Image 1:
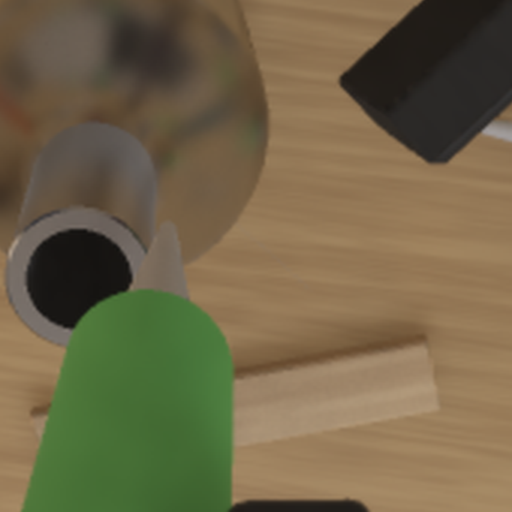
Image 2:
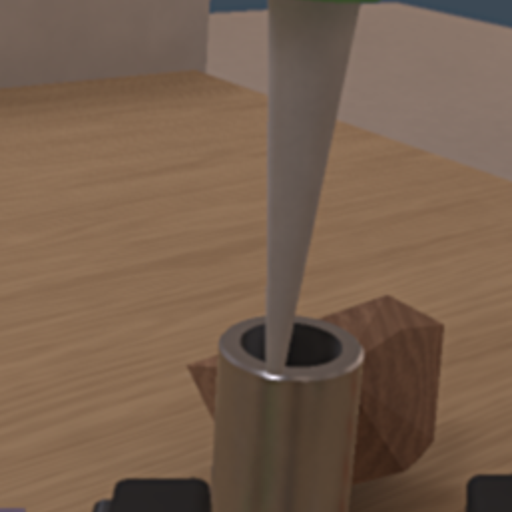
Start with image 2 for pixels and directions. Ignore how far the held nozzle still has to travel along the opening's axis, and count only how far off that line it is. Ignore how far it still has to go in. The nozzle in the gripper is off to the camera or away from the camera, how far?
To the camera, 12.6 mm.
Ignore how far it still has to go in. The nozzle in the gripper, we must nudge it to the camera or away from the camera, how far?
Away from the camera, 12.6 mm.
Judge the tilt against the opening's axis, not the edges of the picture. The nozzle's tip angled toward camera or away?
toward
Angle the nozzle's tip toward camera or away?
away
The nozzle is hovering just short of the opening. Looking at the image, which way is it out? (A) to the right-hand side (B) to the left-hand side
B
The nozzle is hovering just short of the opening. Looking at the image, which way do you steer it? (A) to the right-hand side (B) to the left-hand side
A
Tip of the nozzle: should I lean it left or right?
Right.
